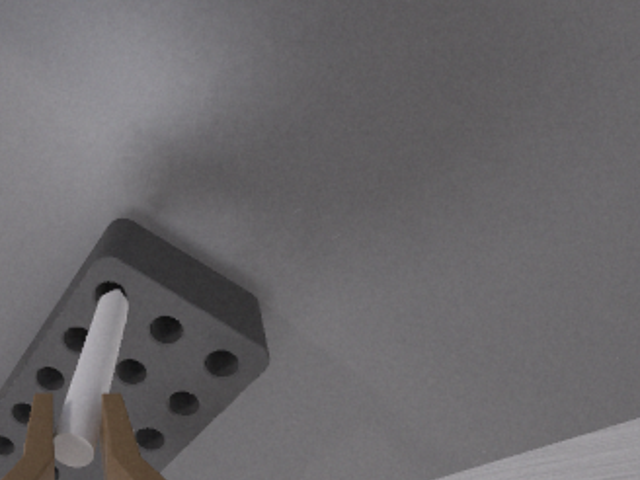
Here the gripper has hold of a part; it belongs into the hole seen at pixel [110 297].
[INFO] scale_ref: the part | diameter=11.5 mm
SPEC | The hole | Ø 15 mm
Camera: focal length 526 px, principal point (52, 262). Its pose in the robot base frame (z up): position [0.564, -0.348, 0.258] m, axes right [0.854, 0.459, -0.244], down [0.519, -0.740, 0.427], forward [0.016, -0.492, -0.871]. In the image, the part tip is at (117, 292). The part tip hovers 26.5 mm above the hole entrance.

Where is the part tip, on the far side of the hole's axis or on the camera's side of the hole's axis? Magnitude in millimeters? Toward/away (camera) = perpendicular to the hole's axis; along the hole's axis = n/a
18.5 mm to the camera's side
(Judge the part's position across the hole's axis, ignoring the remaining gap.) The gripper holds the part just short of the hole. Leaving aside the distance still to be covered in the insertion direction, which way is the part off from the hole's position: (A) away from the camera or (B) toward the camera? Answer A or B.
B
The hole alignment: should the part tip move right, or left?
Left
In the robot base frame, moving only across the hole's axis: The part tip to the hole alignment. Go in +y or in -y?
-y
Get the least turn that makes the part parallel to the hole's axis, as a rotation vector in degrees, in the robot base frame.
[0, 0, 0]
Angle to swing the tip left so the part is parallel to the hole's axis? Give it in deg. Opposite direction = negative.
0
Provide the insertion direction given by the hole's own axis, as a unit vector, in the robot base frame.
[0.00, 0.00, -1.00]
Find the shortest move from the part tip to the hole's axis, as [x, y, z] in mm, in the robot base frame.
[3.0, -18.4, 0.0]
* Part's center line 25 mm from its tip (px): (107, 326)
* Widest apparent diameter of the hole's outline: 33 px
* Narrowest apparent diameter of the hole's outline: 28 px
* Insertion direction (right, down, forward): [0.24, -0.43, 0.87]
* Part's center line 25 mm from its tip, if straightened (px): (107, 326)
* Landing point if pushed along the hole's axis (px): (125, 263)
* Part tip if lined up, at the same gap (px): (100, 328)
